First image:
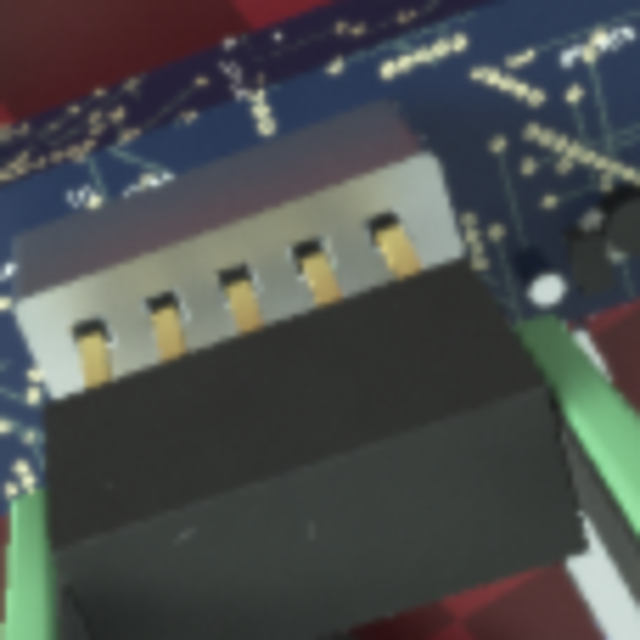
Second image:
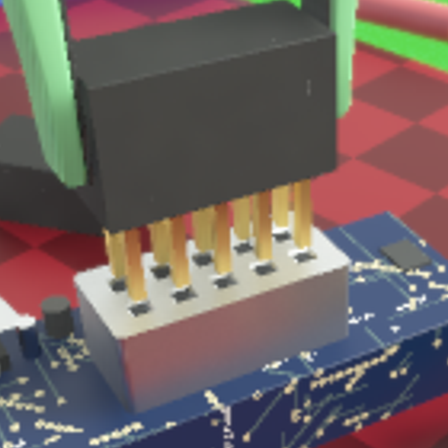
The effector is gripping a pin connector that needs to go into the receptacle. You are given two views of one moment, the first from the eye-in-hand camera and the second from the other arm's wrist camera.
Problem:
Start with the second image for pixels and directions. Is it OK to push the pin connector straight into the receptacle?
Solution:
Yes. It's lined up and straight, so guide it straight in.
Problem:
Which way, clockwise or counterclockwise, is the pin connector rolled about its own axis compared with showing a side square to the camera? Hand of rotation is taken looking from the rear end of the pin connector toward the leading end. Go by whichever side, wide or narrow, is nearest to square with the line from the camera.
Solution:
Counterclockwise
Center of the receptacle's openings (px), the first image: (249, 316)
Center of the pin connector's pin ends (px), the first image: (252, 325)
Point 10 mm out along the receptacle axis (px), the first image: (263, 361)
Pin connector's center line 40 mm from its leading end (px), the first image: (321, 551)
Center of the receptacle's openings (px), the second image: (214, 269)
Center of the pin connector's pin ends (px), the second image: (213, 258)
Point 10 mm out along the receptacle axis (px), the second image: (210, 221)
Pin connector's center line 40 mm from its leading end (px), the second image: (195, 41)
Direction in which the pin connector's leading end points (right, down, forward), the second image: [-0.02, 0.76, 0.65]
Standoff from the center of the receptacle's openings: 2 mm
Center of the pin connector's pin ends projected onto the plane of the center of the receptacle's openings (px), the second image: (214, 269)
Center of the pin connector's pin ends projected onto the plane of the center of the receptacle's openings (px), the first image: (249, 316)
